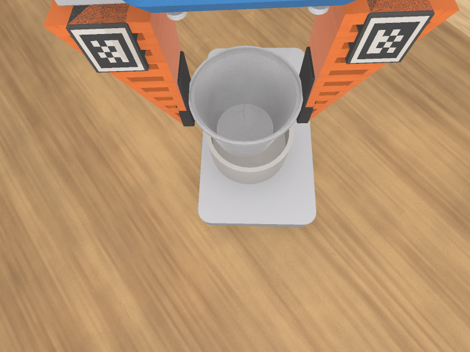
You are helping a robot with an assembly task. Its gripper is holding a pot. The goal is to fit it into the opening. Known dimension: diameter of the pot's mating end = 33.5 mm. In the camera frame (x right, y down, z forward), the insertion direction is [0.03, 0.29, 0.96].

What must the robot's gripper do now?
It's lined up and straight, so push it straight in.
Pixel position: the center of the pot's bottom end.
[244, 129]
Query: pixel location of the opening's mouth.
[249, 130]
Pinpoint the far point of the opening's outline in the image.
[250, 96]
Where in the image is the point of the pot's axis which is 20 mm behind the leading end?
[245, 109]
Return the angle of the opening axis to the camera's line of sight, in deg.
27 degrees
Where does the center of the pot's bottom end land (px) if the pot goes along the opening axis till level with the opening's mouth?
[244, 130]
